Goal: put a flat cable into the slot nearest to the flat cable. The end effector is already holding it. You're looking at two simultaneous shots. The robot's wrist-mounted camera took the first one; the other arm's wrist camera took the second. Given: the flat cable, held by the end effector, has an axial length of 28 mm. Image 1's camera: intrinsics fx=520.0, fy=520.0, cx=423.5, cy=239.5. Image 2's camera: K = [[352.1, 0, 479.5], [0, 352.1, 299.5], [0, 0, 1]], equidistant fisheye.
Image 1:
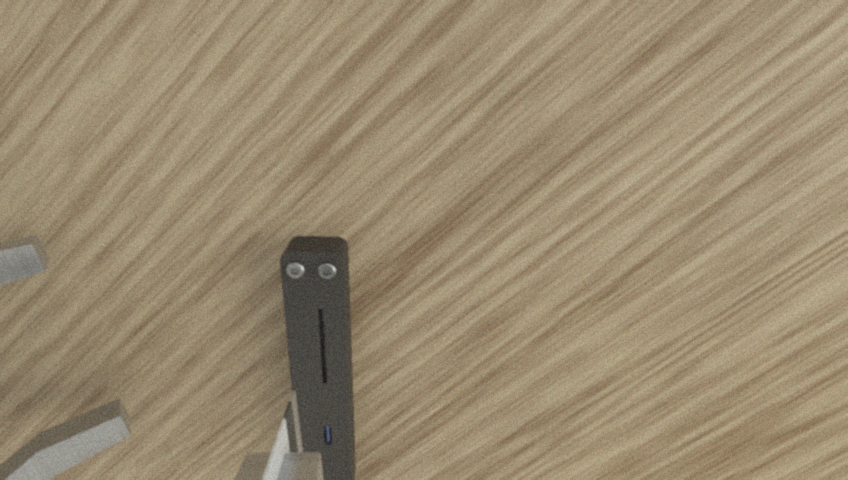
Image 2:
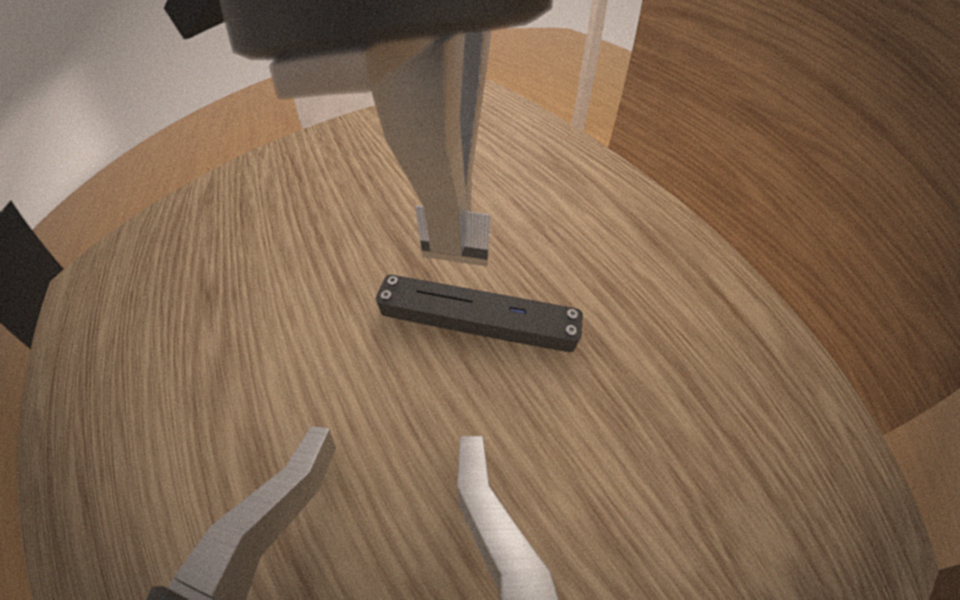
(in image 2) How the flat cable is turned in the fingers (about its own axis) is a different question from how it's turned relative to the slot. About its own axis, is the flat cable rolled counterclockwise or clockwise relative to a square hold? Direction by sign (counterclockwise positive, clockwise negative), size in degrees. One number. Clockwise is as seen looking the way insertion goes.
0
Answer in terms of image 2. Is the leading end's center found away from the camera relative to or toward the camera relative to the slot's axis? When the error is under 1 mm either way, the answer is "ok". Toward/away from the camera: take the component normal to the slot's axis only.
Toward
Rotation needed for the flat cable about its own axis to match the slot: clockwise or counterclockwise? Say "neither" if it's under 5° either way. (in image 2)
neither
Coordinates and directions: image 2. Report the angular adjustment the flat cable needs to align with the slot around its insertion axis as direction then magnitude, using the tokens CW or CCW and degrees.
CW 2
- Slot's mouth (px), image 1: [322, 348]
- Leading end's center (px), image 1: [298, 432]
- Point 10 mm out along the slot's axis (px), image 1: [316, 367]
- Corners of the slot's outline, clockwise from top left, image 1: [317, 309], [322, 309], [326, 384], [322, 384]
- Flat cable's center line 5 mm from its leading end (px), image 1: [294, 446]
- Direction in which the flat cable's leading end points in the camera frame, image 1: [0.00, -0.40, 0.92]
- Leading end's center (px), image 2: [454, 261]
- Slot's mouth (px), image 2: [444, 296]
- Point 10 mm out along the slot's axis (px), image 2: [442, 283]
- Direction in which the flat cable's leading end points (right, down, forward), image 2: [-0.02, 0.58, 0.81]
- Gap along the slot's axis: 29.0 mm
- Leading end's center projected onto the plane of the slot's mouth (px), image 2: [456, 301]
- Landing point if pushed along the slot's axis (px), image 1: [318, 365]
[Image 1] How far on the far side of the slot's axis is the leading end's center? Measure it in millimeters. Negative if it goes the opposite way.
7.0
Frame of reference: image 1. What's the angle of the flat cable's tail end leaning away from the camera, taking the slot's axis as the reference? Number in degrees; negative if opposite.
0
